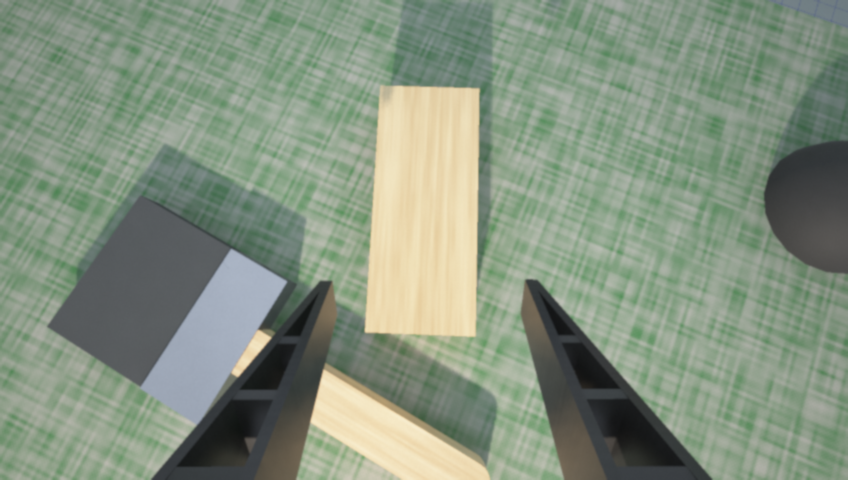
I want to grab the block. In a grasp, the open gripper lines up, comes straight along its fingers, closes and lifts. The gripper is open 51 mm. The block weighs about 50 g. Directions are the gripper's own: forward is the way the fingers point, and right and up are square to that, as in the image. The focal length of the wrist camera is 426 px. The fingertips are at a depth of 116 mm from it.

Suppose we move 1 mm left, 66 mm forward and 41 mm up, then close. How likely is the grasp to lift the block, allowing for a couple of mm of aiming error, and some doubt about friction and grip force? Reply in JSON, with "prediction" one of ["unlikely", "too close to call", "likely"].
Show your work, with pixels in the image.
Open fingertips: [354, 94] and [496, 93]
Their height above the table: 35 mm
Way in: clear.
Between the pads: nothing. They close 11 mm short of it.
Answer: {"prediction": "unlikely"}

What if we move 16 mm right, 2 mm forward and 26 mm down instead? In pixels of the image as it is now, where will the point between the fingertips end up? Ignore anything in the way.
[482, 362]

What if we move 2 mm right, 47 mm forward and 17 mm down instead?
[432, 259]

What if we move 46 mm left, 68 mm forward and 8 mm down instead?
[318, 216]

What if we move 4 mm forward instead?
[428, 287]

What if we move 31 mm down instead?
[429, 377]

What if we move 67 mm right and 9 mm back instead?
[695, 317]

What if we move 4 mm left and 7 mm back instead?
[412, 313]
